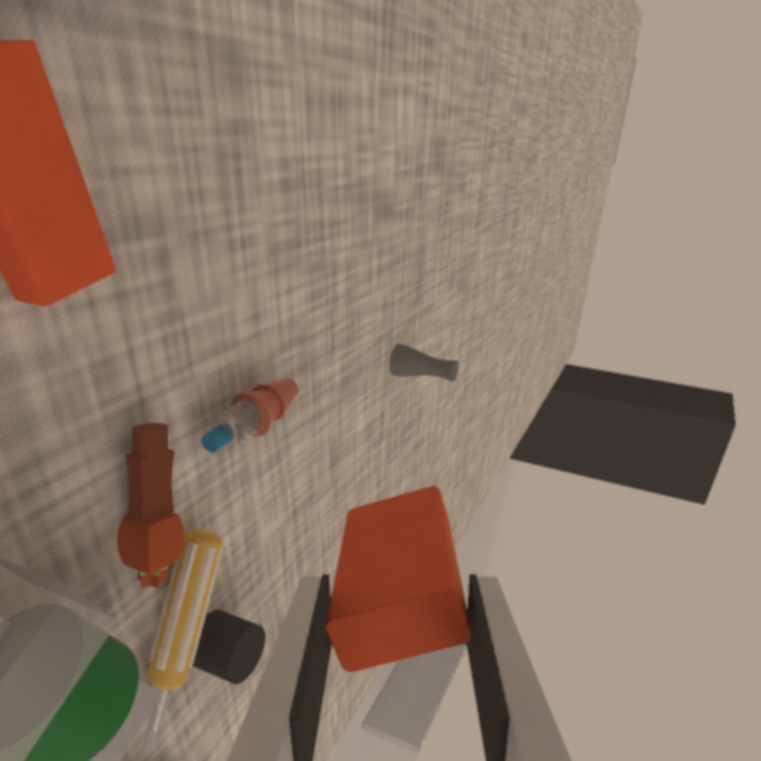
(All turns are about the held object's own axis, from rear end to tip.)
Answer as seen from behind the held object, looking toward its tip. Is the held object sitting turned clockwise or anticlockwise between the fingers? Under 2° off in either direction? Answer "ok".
anticlockwise
